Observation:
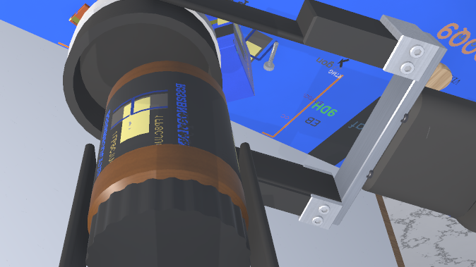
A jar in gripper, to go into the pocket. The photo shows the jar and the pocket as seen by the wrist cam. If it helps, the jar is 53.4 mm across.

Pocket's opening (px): [143, 88]
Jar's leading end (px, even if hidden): [166, 109]
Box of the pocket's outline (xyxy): [73, 23, 212, 144]
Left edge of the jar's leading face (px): [111, 108]
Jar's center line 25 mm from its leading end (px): [167, 146]
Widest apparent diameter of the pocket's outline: 139 px
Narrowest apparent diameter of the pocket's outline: 120 px
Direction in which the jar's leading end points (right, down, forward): [-0.01, -0.56, 0.83]
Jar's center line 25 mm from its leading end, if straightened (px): [167, 142]
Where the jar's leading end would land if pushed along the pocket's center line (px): [166, 106]
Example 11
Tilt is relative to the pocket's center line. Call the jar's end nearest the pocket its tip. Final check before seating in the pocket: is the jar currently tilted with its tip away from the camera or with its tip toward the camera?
It is tilted with its tip 4.9° toward the camera.
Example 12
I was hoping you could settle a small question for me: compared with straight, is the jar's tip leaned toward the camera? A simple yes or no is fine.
Yes
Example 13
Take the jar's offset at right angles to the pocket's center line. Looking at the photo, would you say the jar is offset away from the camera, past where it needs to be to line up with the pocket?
Yes
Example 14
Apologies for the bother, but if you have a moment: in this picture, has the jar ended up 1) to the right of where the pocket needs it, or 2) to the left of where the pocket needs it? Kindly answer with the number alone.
1
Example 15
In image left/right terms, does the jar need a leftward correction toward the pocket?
Yes
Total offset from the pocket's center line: 14 mm
